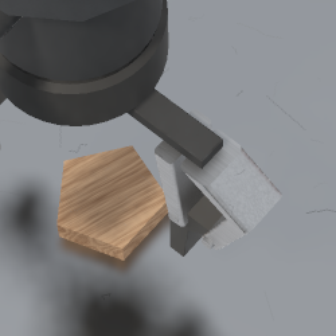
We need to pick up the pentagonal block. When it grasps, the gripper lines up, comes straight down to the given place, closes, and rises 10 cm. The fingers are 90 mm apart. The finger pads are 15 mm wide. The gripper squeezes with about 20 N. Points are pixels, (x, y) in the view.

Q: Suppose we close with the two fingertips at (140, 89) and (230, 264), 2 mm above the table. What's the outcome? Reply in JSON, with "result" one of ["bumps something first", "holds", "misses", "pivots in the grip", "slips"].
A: {"result": "misses"}
